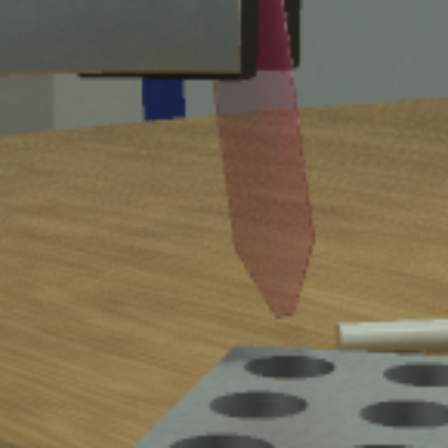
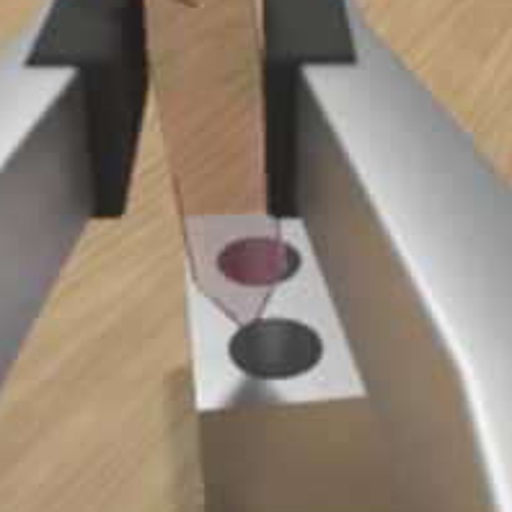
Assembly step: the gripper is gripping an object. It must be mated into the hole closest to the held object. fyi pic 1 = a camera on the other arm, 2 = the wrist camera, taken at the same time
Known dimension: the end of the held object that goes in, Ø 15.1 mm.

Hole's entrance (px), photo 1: (289, 367)
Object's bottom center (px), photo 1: (284, 315)
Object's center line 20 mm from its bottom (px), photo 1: (270, 211)
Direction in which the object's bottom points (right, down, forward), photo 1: [0.13, 0.98, 0.17]
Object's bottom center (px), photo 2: (246, 320)
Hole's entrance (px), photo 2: (275, 347)
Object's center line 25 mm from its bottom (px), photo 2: (229, 215)
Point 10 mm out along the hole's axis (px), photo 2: (275, 304)
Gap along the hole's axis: 0.86 cm
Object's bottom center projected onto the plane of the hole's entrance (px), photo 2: (247, 357)
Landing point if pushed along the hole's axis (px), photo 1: (284, 359)
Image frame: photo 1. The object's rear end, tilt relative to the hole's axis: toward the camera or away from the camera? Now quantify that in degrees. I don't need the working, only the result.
8° away
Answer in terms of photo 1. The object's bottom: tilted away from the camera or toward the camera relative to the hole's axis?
Toward
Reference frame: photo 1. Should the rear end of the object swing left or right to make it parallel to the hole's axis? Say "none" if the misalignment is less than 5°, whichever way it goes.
Right
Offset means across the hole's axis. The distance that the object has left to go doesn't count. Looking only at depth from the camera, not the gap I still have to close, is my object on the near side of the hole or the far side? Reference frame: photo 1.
It's on the far side.
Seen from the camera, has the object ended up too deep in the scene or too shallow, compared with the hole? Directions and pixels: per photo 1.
Too deep
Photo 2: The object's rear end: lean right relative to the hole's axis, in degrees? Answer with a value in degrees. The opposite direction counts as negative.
-5
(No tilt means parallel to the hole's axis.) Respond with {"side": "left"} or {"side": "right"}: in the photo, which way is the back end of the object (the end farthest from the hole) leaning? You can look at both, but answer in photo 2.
{"side": "left"}
